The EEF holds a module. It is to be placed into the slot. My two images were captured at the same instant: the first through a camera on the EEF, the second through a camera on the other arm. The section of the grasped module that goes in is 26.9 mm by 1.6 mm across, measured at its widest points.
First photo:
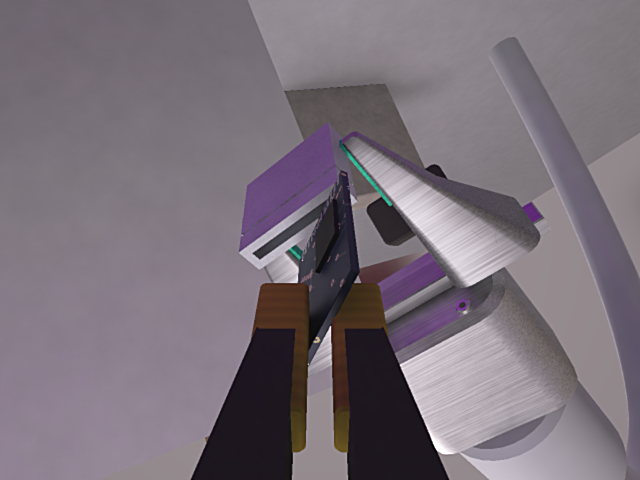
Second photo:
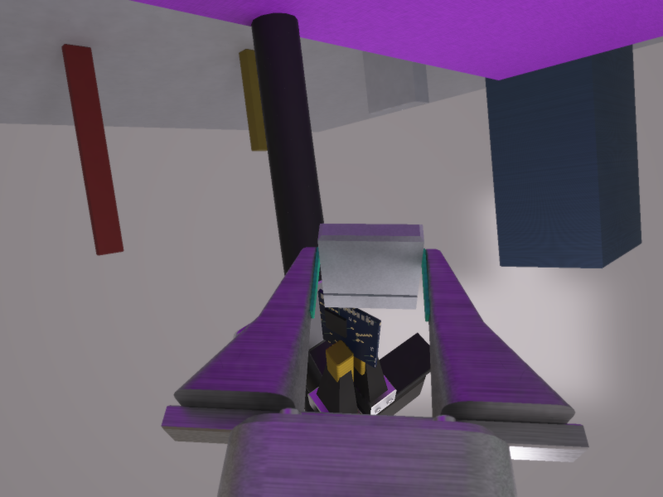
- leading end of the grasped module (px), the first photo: [322, 218]
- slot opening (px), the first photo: [296, 227]
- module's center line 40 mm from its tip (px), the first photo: [322, 326]
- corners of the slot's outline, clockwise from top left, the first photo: [252, 253], [336, 192], [343, 200], [259, 259]
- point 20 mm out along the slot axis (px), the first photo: [297, 279]
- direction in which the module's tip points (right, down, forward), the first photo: [0.00, -0.51, 0.86]
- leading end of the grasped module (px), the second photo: [348, 305]
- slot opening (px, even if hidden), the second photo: [370, 299]
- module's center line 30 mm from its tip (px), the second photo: [349, 340]
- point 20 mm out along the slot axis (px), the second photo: [369, 330]
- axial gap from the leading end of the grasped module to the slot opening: 3.4 mm
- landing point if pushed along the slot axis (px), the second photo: [348, 299]
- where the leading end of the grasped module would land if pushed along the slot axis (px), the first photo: [321, 210]
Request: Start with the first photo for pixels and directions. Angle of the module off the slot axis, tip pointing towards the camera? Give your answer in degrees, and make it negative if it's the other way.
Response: -6.5
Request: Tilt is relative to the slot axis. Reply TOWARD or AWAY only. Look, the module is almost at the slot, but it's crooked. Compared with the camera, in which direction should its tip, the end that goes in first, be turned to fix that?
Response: TOWARD
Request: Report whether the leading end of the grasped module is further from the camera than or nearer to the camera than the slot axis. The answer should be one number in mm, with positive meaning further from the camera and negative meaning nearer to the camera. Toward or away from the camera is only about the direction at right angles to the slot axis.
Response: -4.6
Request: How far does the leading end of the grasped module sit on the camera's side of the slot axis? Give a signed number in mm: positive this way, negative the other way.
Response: 4.6
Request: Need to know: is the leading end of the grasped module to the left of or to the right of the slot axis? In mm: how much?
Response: right, 6.5 mm
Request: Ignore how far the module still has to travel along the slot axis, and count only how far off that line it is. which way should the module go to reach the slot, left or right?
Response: left
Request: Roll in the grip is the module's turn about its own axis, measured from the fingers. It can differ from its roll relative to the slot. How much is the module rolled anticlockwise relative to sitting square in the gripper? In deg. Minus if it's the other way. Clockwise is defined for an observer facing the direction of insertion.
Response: -22.3
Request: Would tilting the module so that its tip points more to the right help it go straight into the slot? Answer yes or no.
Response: no
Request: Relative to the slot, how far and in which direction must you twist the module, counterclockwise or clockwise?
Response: Twist it 28.3° clockwise.
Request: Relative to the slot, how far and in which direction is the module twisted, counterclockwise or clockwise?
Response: It's twisted 28.3° counterclockwise.
